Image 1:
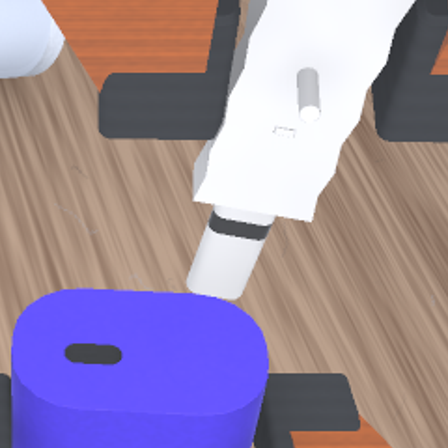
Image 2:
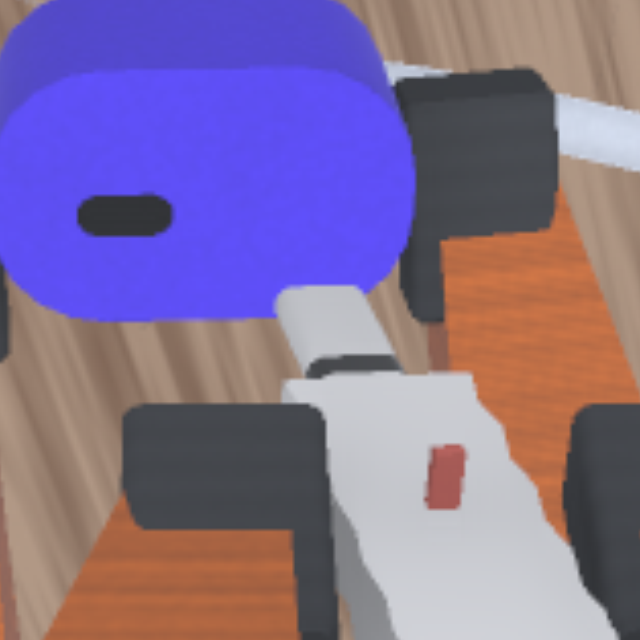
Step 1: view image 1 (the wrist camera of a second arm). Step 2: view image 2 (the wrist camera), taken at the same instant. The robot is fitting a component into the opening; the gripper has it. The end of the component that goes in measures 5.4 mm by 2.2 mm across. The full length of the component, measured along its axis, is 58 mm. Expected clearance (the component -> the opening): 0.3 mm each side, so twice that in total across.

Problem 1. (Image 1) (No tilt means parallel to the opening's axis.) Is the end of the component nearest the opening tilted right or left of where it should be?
left
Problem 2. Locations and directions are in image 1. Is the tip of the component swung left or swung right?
It's swung left.
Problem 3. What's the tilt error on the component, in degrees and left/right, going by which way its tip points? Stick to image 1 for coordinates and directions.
8° left
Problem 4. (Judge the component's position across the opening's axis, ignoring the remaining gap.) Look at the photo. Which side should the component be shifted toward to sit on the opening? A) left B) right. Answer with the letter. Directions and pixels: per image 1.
A
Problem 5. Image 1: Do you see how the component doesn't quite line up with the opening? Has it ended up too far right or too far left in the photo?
It's ended up too far right.
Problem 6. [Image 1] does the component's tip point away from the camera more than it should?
yes
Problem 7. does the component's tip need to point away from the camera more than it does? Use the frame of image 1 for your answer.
no
